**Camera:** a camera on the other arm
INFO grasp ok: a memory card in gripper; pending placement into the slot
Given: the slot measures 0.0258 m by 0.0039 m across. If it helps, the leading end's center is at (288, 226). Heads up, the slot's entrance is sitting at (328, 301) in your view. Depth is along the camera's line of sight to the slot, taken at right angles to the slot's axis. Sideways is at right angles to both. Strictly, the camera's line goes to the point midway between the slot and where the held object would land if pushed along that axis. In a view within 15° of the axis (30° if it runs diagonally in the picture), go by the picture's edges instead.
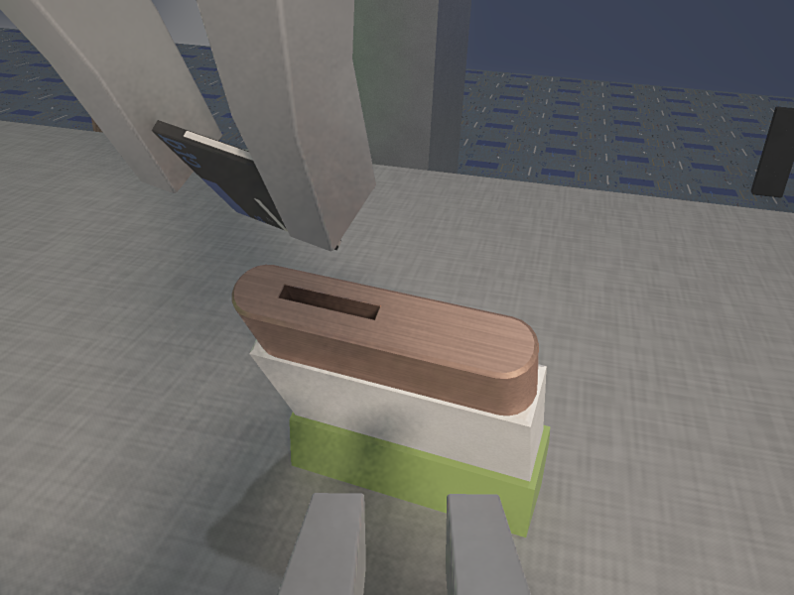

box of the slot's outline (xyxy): [278, 284, 380, 319]
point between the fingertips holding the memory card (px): (253, 181)
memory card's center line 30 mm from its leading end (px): (218, 151)
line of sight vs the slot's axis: 34°
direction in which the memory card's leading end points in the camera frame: [0.23, 0.31, 0.92]
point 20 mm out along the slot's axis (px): (306, 255)
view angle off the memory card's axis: 32°
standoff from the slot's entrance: 36 mm
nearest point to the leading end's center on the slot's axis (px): (285, 211)
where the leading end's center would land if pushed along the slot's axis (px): (330, 315)
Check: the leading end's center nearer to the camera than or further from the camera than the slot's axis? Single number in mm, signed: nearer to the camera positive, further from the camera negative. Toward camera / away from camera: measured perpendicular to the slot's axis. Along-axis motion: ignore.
4
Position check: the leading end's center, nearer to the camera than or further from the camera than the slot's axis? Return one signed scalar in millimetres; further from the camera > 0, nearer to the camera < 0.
-4
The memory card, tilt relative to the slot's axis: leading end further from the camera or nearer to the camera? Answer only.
further
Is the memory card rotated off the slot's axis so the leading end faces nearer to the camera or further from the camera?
further
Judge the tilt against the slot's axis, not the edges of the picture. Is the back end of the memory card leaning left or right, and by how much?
Left, 9°
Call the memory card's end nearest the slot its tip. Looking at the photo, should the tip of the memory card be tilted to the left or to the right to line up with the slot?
To the left.
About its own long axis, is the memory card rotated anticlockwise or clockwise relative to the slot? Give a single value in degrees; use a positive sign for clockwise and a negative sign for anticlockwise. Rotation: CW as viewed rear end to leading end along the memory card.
9
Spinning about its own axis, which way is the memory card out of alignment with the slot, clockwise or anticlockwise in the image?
It's out clockwise.
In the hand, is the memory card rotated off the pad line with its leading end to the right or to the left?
left
